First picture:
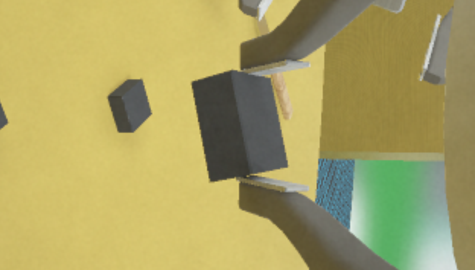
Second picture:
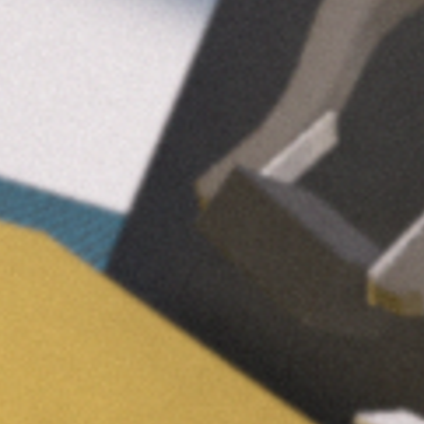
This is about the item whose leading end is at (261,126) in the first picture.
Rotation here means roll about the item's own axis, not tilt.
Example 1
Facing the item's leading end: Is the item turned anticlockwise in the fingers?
No

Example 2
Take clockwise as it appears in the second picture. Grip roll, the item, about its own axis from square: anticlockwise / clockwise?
Clockwise

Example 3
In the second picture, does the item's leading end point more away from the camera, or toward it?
Toward
